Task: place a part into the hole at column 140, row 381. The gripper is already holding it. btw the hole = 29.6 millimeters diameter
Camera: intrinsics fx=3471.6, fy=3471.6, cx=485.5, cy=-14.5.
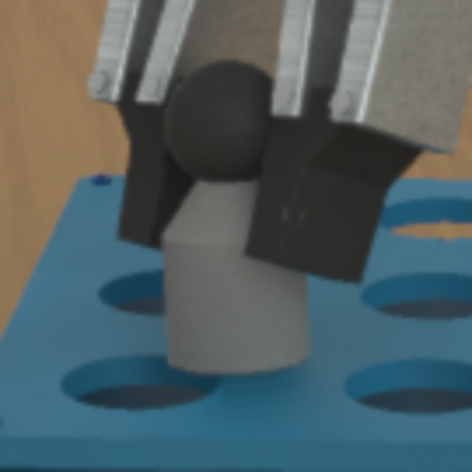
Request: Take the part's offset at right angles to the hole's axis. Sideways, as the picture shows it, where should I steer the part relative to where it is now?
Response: Further left
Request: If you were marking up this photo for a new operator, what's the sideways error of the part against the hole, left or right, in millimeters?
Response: Right, 18.2 mm
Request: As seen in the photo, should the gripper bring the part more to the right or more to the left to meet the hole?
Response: It should bring it more to the left.
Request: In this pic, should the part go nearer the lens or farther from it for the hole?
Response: Nearer
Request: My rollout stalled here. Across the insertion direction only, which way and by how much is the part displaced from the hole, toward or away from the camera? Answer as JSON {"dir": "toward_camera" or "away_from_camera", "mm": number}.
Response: {"dir": "away_from_camera", "mm": 5.2}
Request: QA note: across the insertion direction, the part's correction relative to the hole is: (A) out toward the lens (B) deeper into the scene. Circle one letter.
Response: A
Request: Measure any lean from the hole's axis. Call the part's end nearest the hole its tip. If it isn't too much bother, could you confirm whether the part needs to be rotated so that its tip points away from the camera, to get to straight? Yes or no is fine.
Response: Yes
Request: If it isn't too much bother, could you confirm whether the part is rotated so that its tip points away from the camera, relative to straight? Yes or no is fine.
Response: No
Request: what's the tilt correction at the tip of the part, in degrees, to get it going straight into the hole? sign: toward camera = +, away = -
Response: -8°
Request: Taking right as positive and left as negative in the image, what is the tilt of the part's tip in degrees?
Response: 2°
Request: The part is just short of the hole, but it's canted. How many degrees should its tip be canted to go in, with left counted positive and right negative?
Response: +2°
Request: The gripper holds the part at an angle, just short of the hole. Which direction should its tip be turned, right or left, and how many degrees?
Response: Left, 2 degrees
